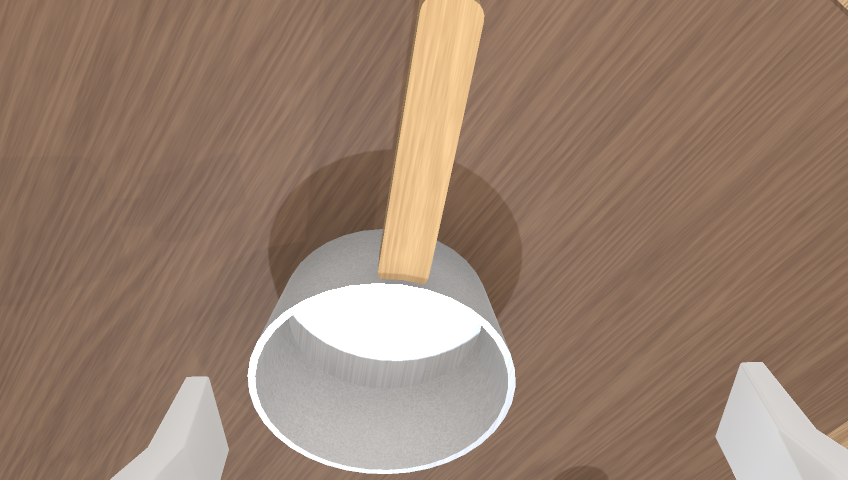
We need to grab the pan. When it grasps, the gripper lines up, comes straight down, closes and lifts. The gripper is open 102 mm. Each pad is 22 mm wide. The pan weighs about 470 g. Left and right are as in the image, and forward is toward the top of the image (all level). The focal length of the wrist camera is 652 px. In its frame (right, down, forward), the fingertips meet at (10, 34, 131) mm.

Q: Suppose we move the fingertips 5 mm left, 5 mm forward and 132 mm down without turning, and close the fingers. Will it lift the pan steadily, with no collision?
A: No

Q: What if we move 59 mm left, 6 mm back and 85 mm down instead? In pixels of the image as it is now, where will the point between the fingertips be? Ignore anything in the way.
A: (262, 216)

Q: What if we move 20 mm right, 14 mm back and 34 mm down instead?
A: (537, 342)

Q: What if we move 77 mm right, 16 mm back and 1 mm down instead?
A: (824, 449)

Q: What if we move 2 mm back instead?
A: (473, 416)

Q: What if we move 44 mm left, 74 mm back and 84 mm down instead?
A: (327, 374)
